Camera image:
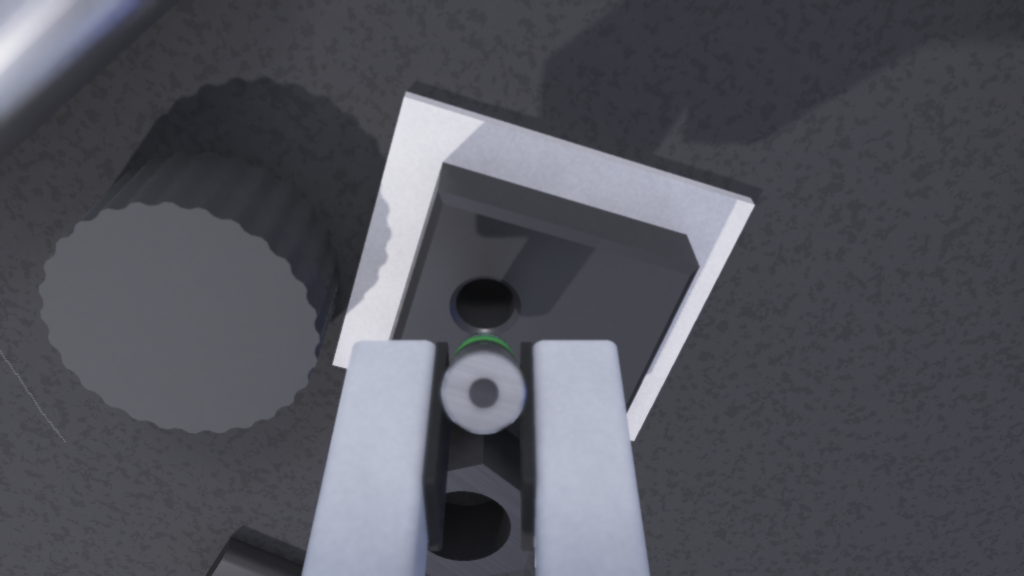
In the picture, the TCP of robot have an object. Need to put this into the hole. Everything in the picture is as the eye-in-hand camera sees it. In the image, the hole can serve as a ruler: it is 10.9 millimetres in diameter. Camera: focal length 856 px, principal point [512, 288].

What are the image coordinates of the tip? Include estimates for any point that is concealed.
[484, 362]

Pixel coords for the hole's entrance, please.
[485, 307]

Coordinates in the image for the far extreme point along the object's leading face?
[483, 390]

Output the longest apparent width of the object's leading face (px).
58 px

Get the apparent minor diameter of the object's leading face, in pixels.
57 px

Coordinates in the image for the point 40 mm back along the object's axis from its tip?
[483, 388]

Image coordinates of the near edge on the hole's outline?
[486, 281]

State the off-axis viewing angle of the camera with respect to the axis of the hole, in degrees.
32°

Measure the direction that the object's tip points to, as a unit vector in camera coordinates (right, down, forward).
[-0.03, 0.00, 1.00]

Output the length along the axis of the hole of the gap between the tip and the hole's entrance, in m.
0.0101 m

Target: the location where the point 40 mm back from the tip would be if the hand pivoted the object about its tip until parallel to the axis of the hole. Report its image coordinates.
[477, 533]

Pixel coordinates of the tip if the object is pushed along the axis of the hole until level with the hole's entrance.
[485, 330]

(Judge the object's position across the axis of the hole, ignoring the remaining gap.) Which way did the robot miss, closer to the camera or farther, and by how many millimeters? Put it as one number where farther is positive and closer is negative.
+5.1 mm

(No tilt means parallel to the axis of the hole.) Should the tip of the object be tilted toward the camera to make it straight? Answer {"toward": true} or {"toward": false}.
{"toward": true}

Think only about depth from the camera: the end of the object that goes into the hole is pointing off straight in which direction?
Away from the camera

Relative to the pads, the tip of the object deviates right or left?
Left
